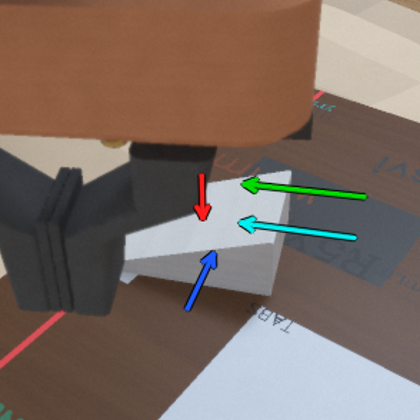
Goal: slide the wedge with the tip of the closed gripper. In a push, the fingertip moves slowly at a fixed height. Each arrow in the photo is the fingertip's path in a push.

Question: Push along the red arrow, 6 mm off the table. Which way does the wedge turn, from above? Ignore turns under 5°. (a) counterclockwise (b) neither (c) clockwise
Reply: a
